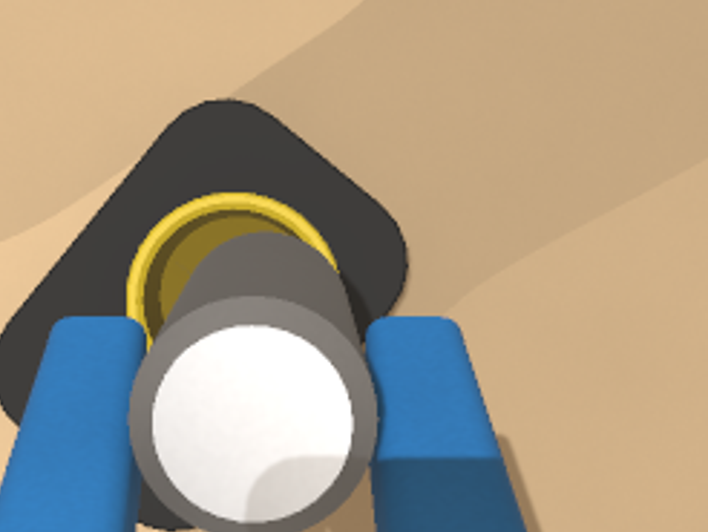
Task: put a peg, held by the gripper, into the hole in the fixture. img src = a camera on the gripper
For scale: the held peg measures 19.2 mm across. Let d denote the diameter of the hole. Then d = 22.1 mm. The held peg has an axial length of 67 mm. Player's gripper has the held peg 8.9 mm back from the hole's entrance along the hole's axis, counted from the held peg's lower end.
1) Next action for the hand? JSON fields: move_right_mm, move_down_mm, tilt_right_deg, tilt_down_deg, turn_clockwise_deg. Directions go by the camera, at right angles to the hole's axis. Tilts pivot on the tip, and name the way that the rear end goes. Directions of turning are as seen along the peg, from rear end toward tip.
{"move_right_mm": -3.8, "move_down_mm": -1.3, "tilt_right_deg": 1, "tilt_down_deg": -6, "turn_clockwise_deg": 0}
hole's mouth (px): (233, 300)
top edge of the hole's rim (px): (233, 209)
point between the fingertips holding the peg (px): (256, 371)
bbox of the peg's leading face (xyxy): [199, 247, 330, 377]
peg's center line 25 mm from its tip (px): (261, 344)
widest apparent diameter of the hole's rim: 183 px
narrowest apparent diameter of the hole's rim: 181 px
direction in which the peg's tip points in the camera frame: [0.02, -0.14, 0.99]
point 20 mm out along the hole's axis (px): (230, 304)
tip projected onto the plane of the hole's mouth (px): (265, 311)
